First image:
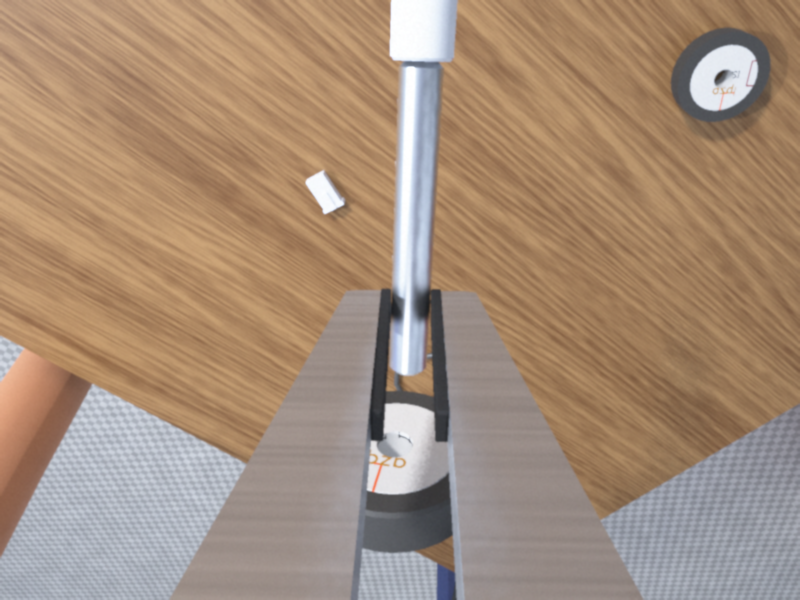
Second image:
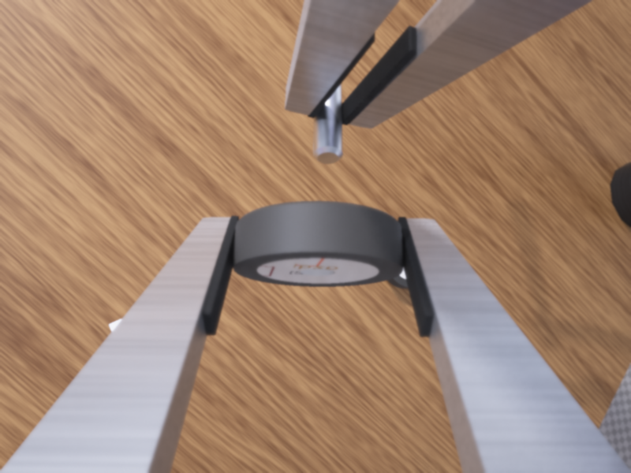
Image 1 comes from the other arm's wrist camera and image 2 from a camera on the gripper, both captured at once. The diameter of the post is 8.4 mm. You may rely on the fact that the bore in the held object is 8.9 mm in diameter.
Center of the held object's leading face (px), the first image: (394, 444)
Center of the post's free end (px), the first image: (407, 368)
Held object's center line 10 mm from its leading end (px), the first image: (395, 474)
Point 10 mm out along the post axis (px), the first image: (406, 406)
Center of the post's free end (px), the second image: (328, 158)
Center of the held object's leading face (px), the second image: (318, 228)
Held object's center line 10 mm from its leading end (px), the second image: (318, 265)
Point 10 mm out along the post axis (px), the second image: (328, 189)
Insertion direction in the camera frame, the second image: [0.01, -0.92, 0.40]
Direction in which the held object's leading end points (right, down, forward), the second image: [0.01, -0.96, 0.28]
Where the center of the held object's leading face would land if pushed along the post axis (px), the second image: (318, 158)
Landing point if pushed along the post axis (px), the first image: (397, 365)
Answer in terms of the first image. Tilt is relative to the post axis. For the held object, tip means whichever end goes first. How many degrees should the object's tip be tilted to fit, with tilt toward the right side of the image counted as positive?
2°
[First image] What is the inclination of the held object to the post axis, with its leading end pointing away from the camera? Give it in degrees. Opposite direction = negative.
-7
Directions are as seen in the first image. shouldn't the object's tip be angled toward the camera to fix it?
no
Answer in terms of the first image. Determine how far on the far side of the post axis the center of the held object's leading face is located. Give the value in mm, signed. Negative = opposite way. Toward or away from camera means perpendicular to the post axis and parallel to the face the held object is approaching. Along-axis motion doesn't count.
1.2
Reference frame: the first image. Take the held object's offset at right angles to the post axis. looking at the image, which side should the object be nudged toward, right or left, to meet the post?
right
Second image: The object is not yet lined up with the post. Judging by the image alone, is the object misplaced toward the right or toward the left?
Toward the left
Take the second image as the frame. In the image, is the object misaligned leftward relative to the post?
Yes
